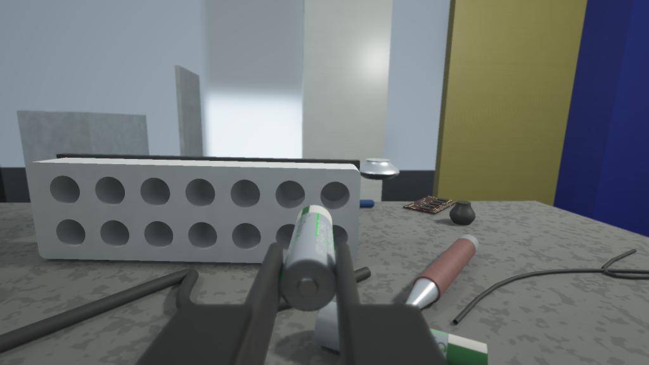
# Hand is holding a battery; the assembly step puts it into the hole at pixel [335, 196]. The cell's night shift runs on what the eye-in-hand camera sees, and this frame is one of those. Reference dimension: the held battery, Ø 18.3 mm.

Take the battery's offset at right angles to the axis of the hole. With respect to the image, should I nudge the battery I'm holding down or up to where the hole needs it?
up
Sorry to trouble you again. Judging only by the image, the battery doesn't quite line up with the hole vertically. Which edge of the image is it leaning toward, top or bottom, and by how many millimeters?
Bottom, 4.0 mm
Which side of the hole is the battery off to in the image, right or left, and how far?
Left, 12.2 mm
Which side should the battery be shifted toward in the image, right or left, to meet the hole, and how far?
Right, 12.2 mm
